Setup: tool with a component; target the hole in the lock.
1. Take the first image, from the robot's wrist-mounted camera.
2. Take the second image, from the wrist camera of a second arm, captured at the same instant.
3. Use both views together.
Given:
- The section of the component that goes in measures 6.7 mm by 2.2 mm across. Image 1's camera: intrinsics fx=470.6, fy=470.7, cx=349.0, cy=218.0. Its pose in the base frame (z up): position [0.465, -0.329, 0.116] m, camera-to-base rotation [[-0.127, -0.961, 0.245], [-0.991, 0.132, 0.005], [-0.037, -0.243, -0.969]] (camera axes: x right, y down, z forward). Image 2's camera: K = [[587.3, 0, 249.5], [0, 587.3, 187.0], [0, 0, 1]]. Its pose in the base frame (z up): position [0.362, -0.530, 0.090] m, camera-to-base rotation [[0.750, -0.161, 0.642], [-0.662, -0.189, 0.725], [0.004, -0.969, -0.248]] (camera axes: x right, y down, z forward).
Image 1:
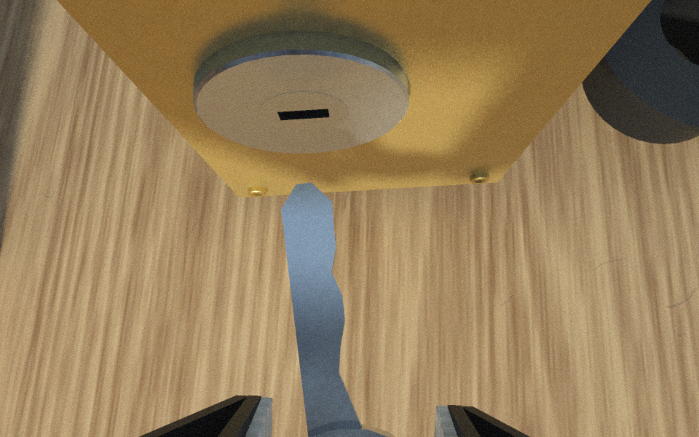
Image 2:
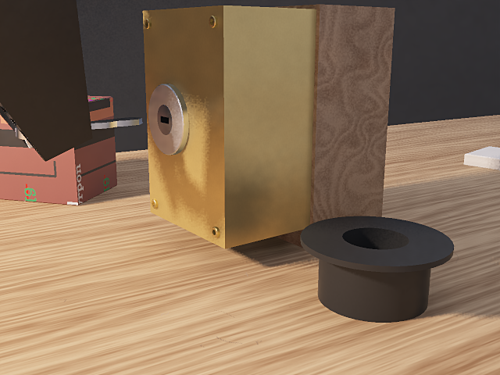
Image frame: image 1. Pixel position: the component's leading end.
(304, 186)
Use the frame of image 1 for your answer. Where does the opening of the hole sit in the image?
(303, 114)
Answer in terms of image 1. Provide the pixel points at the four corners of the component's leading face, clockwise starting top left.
(296, 184), (311, 182), (312, 187), (298, 189)
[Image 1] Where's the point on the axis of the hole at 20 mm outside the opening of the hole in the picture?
(308, 255)
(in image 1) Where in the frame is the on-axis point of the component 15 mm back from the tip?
(319, 298)
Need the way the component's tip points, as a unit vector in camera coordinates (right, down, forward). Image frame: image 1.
[-0.15, -0.96, 0.24]
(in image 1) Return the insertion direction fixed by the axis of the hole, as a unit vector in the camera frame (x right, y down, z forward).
[-0.05, -0.97, 0.24]
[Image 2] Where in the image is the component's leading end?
(140, 120)
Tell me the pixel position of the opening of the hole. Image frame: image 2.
(164, 119)
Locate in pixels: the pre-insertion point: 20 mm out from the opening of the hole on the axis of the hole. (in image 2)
(120, 123)
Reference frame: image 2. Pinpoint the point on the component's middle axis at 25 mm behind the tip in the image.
(84, 126)
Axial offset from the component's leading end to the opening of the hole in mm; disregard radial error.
10.8 mm
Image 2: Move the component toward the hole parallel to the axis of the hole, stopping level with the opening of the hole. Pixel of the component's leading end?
(164, 118)
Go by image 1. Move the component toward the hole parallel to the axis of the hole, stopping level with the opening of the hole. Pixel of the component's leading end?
(302, 112)
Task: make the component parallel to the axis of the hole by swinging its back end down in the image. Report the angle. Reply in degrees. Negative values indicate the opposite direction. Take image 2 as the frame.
-1
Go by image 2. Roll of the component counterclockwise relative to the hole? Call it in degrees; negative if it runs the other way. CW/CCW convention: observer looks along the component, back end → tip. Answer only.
-1
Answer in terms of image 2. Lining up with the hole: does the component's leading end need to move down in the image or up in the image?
Down
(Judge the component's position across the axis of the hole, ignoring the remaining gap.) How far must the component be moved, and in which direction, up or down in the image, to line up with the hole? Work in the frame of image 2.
0.7 mm down
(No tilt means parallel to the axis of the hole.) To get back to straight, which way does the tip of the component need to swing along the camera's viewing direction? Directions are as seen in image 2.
Toward the camera
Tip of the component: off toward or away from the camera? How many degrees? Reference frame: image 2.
Away, 6°
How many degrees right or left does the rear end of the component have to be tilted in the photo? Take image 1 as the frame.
6° left.
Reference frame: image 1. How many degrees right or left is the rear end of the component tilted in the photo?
6° right.
